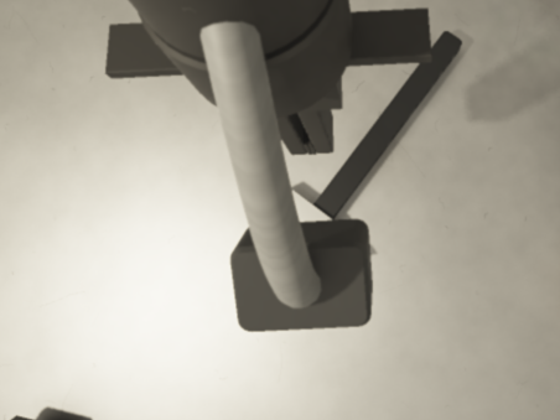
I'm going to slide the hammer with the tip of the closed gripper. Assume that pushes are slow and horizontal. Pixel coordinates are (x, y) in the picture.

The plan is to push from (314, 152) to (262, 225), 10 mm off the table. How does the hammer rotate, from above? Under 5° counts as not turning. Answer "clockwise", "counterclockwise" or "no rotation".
counterclockwise
